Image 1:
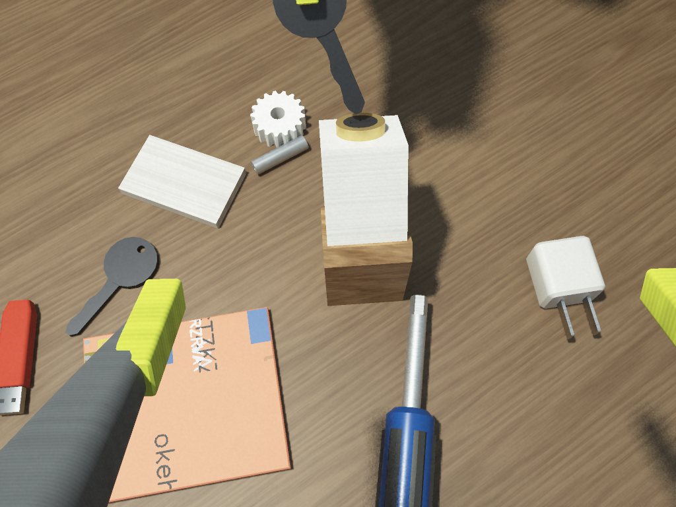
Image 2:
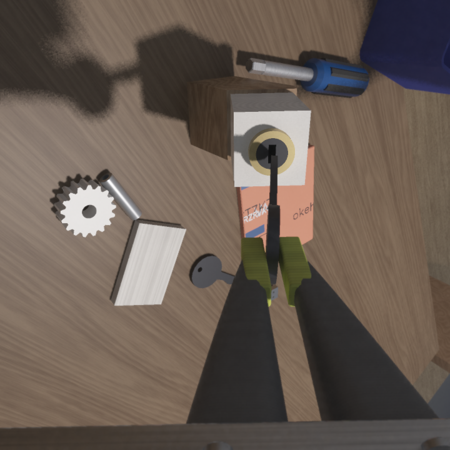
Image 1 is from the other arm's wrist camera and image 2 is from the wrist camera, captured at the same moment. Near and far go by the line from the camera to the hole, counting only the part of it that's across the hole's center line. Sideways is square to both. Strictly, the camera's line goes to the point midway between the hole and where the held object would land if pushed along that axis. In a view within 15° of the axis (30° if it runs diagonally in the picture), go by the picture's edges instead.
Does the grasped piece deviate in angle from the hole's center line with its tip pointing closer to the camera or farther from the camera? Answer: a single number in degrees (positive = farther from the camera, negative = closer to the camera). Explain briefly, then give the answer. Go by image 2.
Tip at [274, 158]
50 mm back along its center line: [271, 254]
If it were straight, that would be at [295, 211]
The difference has a component of 37.1 px farther from the camera
At about 2.7 px/mm, that's 37.1 / 2.7 = 13.7 mm
Its tail end leans asin(13.7 / 50) = 16° that way, so its tip points closer to the camera
So: -16
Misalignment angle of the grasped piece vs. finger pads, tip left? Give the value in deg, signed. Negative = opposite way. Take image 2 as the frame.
-7
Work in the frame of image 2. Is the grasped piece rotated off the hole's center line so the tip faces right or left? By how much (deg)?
Right, 15 degrees
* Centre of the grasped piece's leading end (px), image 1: [358, 112]
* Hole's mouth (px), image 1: [360, 121]
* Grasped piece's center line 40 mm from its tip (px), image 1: [316, 14]
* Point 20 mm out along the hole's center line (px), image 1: [358, 71]
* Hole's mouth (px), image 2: [272, 154]
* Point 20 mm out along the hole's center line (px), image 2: [278, 170]
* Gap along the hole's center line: 3.8 mm
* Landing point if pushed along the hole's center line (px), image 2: [272, 155]
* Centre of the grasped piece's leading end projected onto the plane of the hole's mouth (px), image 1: [358, 121]
